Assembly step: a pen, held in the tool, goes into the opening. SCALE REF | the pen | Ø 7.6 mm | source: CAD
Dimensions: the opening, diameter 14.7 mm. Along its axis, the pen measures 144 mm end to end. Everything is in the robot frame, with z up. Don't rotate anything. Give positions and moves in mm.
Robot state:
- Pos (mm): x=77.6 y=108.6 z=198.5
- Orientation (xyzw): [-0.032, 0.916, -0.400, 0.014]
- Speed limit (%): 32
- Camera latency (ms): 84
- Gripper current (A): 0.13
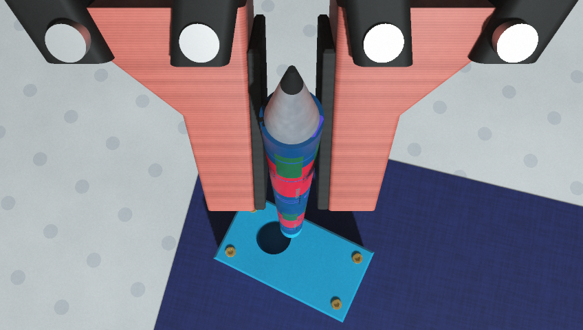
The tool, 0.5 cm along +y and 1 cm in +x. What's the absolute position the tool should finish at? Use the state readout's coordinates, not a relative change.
x=87.6 y=113.6 z=198.5
